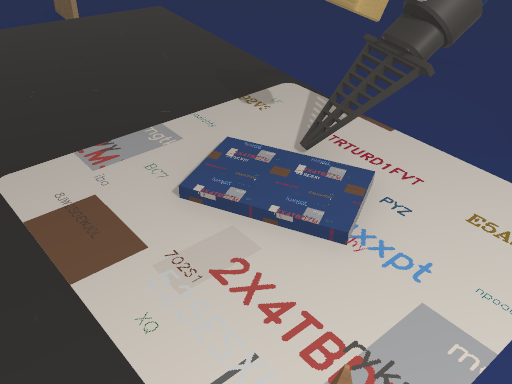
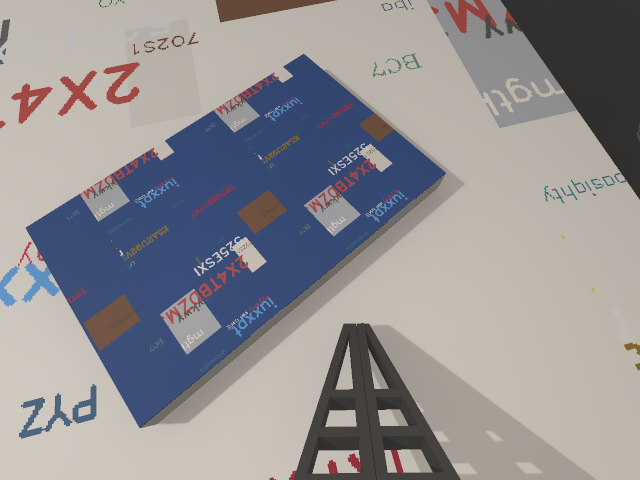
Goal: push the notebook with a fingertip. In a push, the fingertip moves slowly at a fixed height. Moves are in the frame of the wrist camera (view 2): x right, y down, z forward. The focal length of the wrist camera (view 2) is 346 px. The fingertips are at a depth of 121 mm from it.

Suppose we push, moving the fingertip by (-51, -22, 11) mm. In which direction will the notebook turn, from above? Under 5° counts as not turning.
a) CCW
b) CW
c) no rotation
b
